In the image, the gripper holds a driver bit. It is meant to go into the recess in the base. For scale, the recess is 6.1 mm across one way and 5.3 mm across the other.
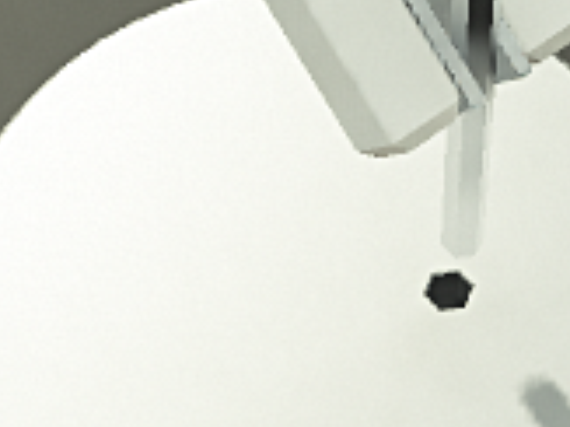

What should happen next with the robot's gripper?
Swing the driver bit's back end 2 degrees further from the camera, pivoting on its tip. Shift the driver bit 1.6 mm to the left and 1.2 mm nearer to the camera. Then slide it straight in.
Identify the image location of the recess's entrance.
(449, 290)
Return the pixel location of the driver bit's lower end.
(462, 242)
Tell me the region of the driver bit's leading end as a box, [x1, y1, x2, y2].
[441, 225, 482, 259]
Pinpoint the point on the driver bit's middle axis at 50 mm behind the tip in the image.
(476, 10)
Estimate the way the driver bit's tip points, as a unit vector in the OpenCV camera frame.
[0.02, 0.53, 0.85]
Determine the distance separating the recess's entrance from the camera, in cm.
31.5 cm
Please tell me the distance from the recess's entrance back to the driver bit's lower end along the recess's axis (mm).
9.5 mm
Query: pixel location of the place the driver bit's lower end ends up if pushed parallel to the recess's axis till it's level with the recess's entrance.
(462, 282)
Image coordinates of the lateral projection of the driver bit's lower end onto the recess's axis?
(448, 250)
